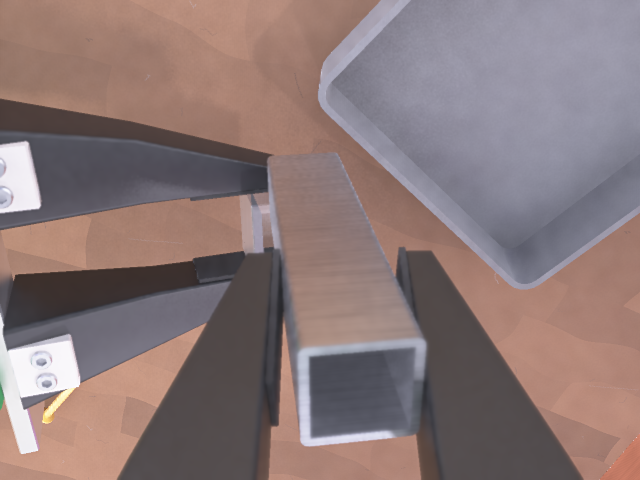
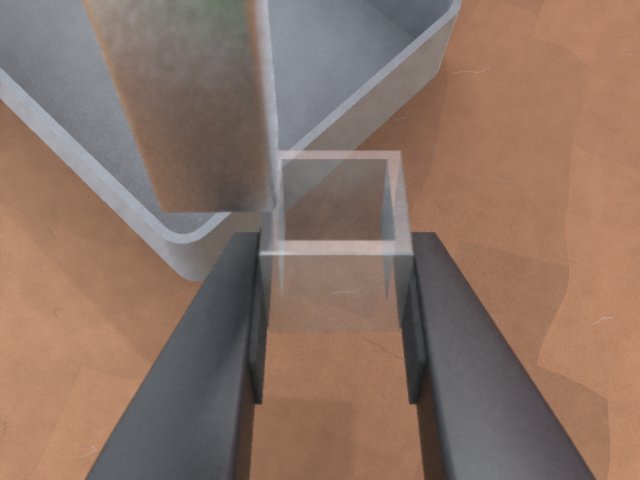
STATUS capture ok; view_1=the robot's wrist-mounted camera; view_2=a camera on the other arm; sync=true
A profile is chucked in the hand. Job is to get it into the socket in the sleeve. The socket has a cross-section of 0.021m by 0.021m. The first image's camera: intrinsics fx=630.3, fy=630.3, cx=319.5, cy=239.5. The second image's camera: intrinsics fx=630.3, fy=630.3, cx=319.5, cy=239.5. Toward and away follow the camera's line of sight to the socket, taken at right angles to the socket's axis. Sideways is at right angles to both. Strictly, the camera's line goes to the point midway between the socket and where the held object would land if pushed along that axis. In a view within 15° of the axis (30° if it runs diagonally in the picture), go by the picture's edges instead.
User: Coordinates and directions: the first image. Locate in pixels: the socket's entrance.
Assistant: (296, 241)

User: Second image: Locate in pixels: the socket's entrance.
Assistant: (335, 197)

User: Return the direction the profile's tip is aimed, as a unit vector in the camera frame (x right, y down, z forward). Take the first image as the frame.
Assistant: [-0.13, -0.45, 0.89]

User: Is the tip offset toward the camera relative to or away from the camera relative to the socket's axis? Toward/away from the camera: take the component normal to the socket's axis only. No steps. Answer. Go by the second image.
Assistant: Away

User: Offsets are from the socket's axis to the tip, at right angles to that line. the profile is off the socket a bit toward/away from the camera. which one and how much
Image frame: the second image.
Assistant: away, 2.5 mm

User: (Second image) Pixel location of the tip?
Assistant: (221, 166)

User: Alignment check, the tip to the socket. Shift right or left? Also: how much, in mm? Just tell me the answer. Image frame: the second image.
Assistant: 20.4 mm right

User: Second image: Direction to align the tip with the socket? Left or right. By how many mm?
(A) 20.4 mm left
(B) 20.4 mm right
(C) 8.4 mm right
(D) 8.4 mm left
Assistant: B

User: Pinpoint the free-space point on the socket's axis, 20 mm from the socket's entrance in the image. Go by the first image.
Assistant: (313, 272)

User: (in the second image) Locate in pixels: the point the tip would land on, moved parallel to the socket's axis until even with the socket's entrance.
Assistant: (226, 194)

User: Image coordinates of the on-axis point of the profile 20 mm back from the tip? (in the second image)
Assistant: (204, 83)

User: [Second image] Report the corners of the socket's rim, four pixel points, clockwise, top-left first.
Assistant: (281, 159), (387, 159), (395, 240), (276, 240)

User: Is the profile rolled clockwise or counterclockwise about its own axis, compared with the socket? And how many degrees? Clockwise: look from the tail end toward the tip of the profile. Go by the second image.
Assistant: 1° counterclockwise

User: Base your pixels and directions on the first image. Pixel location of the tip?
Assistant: (303, 187)

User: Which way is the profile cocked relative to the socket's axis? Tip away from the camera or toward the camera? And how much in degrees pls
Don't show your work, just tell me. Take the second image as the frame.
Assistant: 8° away

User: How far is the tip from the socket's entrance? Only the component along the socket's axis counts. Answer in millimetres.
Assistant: 7.2 mm

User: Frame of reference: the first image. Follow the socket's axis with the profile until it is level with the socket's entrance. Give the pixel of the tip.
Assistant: (298, 178)
